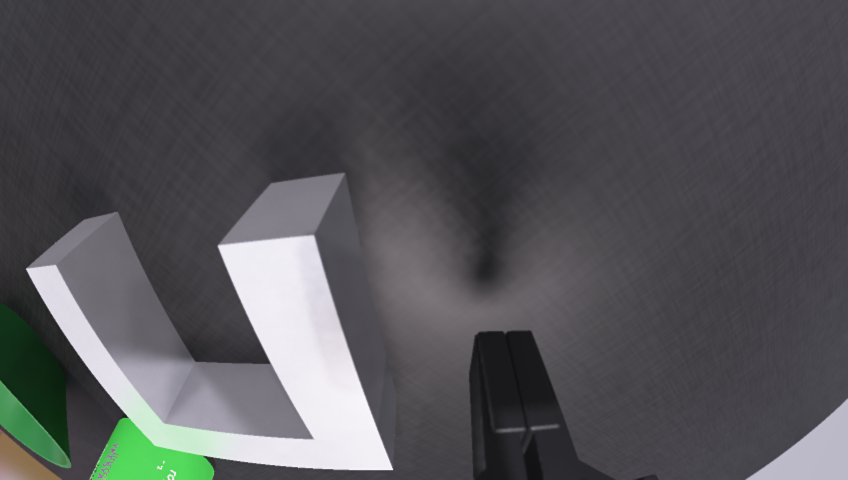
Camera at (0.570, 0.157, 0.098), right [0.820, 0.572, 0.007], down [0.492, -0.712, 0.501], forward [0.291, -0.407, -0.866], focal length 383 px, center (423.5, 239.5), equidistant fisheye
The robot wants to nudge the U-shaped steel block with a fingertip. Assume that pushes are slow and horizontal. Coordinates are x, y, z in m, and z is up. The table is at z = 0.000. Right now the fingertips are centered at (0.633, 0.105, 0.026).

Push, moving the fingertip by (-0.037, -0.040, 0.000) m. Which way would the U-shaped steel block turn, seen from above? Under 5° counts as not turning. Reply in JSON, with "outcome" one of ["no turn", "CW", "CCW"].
{"outcome": "no turn"}

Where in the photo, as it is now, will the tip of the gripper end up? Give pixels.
(318, 380)
